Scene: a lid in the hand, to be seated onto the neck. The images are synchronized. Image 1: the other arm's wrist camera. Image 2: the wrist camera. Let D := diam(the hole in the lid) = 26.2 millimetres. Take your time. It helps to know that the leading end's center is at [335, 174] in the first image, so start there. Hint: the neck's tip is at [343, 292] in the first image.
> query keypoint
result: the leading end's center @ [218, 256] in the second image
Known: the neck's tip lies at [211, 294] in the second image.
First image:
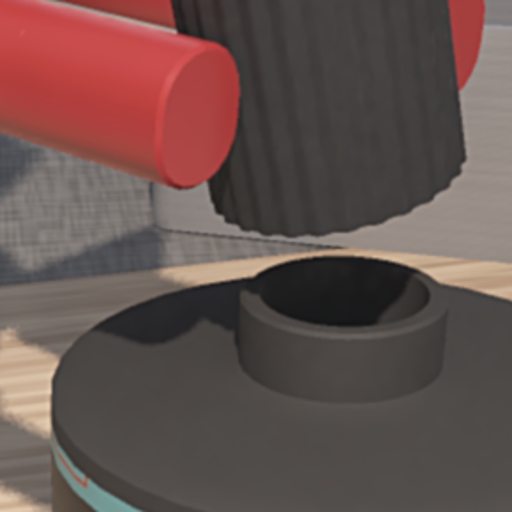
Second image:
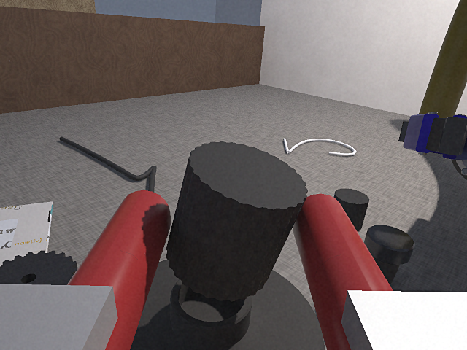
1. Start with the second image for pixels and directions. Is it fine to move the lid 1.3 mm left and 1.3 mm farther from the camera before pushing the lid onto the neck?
No. Swing the lid's tail end 12° left and 5° farther from the camera, pivoting on its leading end. Then make that move, and push it straight on.
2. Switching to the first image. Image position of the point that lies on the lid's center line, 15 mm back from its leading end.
[317, 58]
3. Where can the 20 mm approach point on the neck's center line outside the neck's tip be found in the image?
[354, 136]
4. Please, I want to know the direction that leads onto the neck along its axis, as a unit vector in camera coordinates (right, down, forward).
[0.07, 0.86, 0.50]
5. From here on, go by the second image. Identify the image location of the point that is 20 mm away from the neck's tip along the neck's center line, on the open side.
[214, 240]
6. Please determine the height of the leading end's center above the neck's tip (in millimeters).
15.4
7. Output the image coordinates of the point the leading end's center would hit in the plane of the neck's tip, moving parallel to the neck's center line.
[216, 297]
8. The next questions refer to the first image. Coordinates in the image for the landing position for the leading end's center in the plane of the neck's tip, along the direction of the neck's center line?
[328, 293]
